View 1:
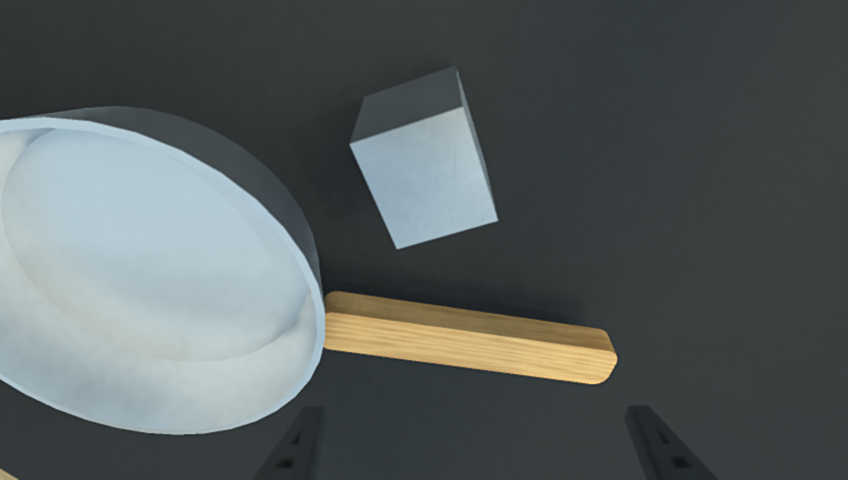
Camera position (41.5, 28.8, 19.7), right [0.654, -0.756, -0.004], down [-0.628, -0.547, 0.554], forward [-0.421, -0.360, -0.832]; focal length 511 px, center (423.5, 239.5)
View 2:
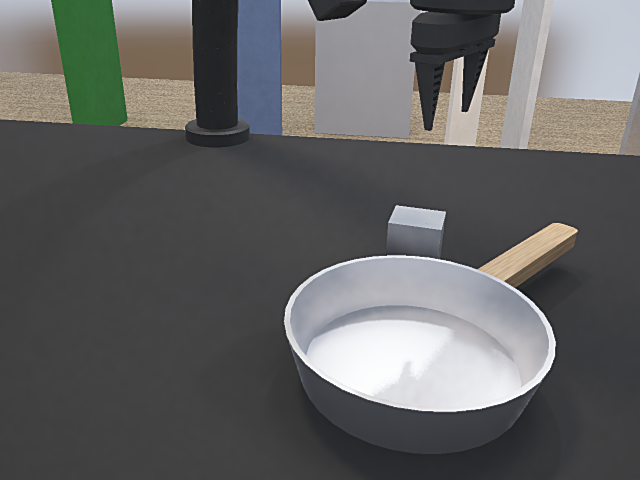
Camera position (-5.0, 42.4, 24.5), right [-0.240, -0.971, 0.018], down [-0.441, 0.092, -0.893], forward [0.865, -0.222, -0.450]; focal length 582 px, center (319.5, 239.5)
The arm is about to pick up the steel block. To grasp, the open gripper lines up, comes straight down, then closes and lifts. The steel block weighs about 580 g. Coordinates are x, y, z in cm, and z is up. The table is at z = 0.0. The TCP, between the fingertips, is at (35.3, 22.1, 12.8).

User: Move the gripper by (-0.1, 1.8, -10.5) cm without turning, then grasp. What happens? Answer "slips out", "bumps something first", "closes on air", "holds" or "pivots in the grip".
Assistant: holds

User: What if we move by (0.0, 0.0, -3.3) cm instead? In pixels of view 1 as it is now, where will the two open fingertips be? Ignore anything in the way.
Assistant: (347, 307) and (584, 307)

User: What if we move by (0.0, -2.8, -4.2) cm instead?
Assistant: (425, 336) and (636, 336)
